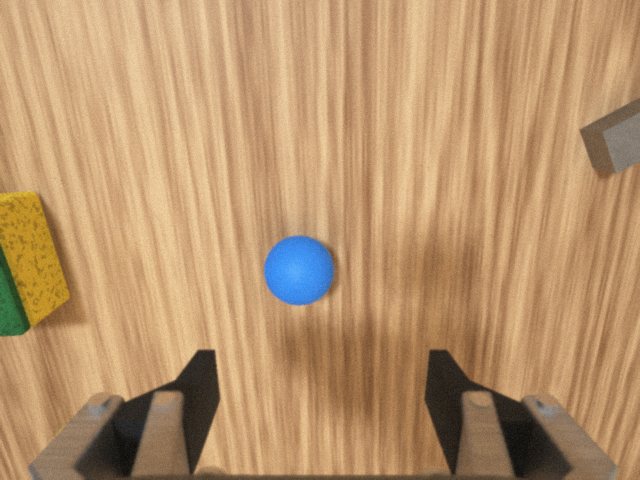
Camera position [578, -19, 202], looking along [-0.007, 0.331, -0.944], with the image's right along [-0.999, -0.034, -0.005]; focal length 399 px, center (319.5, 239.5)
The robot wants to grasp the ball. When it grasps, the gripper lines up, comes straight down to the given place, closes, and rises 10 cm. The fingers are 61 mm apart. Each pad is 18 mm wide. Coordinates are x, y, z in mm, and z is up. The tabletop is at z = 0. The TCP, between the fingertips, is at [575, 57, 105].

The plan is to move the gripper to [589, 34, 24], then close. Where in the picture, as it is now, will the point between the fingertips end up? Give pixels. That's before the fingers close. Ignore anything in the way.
[292, 220]

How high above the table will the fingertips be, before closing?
24 mm

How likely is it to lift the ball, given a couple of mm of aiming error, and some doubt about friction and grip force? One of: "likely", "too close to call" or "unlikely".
unlikely
